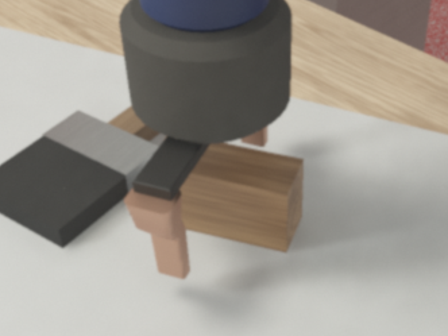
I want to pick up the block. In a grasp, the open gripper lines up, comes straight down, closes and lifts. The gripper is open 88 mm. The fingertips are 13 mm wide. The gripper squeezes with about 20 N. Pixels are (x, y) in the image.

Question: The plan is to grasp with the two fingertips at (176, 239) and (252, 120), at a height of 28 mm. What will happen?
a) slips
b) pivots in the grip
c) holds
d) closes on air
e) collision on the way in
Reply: c
